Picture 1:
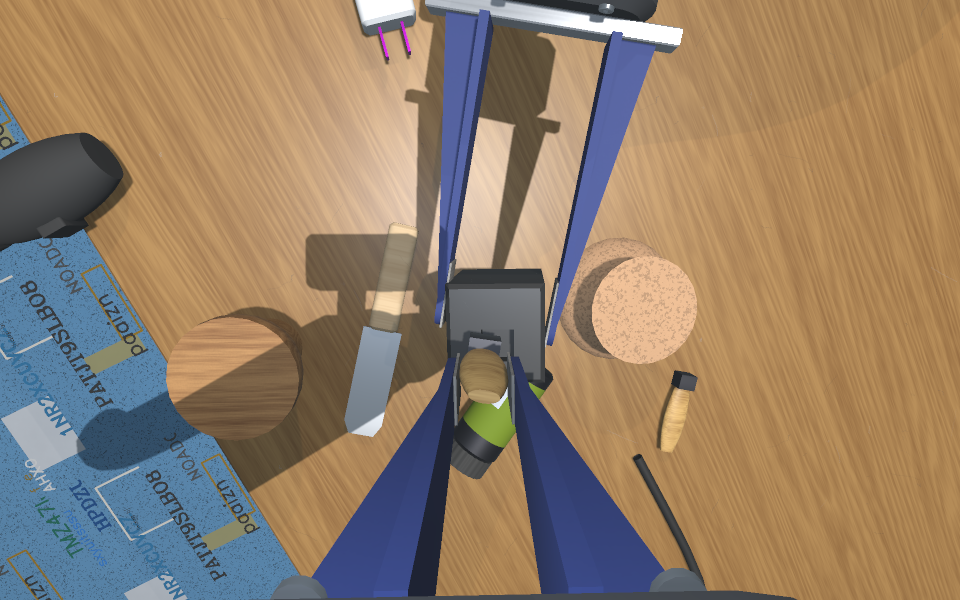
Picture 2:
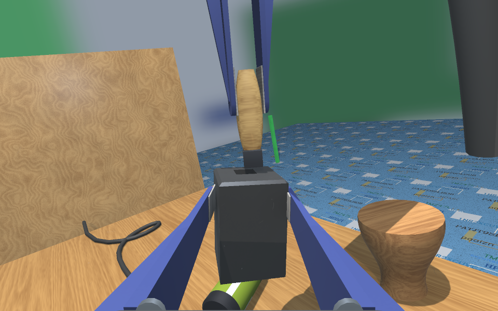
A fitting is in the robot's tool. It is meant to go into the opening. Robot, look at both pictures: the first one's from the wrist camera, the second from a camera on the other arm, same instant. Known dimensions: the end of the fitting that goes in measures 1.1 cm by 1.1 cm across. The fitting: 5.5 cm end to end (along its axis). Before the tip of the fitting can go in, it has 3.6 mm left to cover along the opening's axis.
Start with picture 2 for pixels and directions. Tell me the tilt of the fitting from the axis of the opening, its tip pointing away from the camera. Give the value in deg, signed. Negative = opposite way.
2

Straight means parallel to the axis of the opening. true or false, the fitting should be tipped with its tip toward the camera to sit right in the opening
true

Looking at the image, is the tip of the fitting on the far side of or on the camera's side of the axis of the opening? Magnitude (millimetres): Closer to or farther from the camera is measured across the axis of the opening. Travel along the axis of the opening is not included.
Far side, 1 mm

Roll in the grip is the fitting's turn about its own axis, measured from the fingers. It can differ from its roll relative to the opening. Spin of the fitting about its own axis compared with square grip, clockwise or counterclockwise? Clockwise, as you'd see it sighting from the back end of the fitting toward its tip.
Clockwise

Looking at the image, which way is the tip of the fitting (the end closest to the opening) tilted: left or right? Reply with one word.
right

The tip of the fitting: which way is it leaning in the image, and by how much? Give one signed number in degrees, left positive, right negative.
-5°

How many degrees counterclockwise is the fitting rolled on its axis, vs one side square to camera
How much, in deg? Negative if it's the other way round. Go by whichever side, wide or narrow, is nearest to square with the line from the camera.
1

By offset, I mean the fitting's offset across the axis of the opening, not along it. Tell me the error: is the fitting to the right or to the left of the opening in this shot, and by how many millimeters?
To the right, 5 millimeters

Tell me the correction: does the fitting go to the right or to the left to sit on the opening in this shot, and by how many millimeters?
To the left, 5 millimeters

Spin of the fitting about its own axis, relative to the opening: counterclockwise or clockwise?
Clockwise

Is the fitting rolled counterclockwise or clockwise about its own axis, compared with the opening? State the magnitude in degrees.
Clockwise, 10°
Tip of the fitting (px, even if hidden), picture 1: (483, 348)
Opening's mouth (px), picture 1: (497, 345)
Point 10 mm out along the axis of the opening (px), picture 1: (496, 352)
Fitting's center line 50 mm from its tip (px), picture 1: (484, 391)
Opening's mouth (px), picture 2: (244, 171)
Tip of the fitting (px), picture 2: (253, 165)
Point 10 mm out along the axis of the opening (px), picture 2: (244, 155)
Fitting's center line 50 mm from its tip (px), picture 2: (246, 78)
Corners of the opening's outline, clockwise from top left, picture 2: (233, 169), (252, 169), (257, 173), (236, 174)
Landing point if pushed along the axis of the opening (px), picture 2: (253, 171)
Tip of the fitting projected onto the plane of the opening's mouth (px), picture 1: (484, 346)

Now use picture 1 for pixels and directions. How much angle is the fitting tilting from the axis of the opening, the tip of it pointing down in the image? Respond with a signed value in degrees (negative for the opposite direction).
1

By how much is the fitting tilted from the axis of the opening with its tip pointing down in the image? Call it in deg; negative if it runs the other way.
1

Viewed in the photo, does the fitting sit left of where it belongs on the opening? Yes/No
Yes
